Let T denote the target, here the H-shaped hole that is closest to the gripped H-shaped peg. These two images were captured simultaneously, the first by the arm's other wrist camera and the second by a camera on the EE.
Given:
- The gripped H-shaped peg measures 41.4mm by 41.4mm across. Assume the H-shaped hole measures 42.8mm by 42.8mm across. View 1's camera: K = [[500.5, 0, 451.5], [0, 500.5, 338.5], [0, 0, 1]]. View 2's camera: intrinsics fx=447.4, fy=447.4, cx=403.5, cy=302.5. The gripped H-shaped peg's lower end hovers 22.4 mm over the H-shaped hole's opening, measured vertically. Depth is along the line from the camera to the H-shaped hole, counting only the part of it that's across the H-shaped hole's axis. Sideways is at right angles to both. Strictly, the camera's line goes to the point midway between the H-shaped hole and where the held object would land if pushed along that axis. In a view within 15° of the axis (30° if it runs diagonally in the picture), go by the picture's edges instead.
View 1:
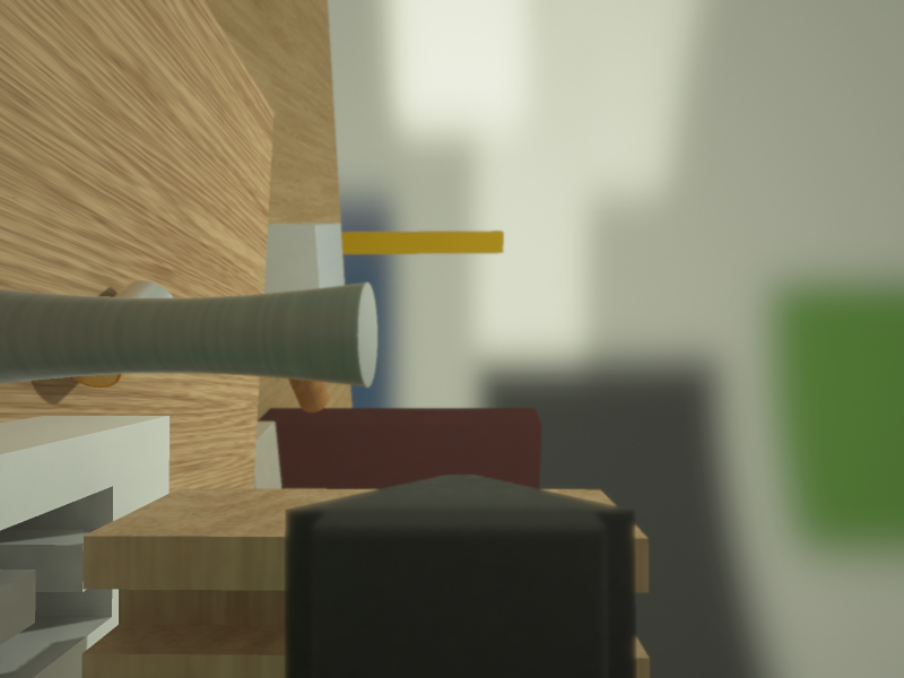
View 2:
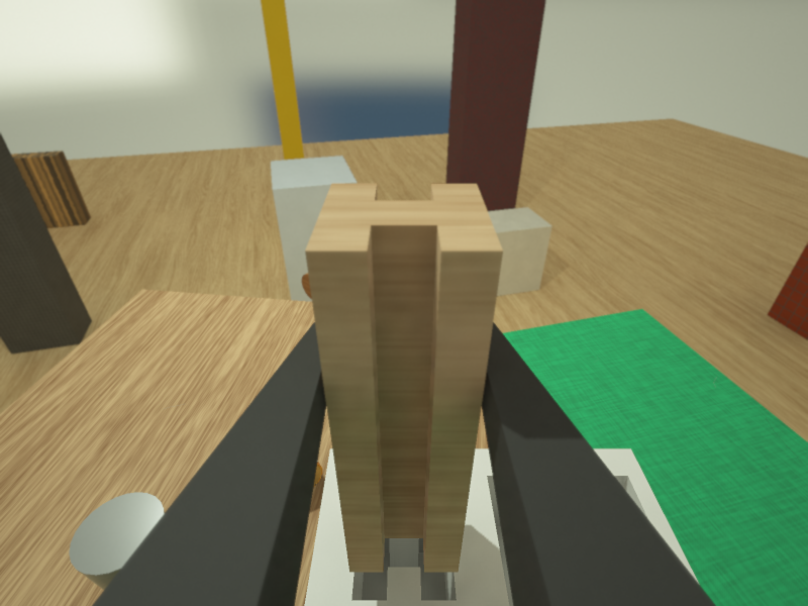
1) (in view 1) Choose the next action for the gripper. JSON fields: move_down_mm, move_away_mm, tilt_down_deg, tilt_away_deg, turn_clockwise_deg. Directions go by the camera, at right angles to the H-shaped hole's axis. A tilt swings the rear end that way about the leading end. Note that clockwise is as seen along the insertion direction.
{"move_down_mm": 0.0, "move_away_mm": 0.2, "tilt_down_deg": 0, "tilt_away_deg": 0, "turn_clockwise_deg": 0}
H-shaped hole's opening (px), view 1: [60, 581]
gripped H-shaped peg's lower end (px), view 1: [137, 581]
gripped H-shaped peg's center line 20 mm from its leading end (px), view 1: [206, 582]
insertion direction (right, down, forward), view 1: [-1.00, 0.00, 0.02]
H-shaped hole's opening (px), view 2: [404, 547]
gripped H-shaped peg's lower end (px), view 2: [403, 519]
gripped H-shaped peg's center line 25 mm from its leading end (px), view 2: [403, 484]
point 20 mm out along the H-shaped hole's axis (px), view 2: [404, 522]
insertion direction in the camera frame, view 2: [0.00, 0.83, 0.56]
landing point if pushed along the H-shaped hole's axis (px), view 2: [403, 547]
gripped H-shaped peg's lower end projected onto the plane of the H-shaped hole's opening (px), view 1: [60, 581]
